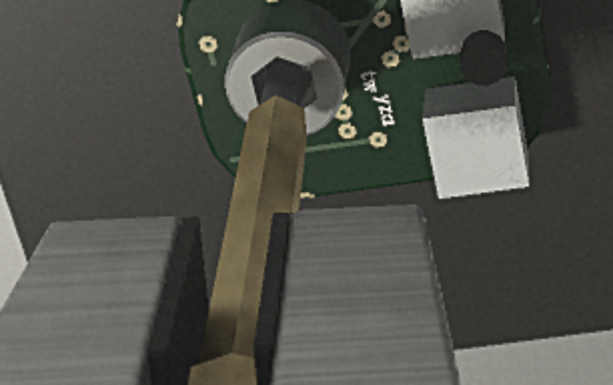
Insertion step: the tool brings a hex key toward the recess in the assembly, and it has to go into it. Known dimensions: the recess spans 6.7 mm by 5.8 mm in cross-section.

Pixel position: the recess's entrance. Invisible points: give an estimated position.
x=284, y=87
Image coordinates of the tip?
x=278, y=123
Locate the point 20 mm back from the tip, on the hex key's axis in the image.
x=263, y=221
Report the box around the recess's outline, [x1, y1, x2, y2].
[251, 57, 316, 116]
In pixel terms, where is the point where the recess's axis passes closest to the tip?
x=276, y=115
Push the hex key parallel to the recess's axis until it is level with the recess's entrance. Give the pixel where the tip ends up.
x=285, y=95
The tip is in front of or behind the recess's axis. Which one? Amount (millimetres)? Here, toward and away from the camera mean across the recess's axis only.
0.8 mm behind
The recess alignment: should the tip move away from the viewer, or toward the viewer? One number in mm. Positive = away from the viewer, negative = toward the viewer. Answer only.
-0.8
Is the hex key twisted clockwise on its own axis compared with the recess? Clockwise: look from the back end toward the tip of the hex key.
Yes
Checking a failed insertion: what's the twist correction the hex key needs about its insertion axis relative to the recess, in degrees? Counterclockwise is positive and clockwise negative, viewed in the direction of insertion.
7.8°
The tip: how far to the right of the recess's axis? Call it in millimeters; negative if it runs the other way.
0.3
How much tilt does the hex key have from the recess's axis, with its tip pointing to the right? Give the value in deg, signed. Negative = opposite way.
-2.3
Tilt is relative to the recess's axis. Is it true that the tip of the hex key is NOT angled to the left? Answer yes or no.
no
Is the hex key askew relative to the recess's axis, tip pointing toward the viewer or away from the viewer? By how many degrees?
4.9 degrees away
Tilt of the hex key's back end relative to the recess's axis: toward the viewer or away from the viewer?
Toward
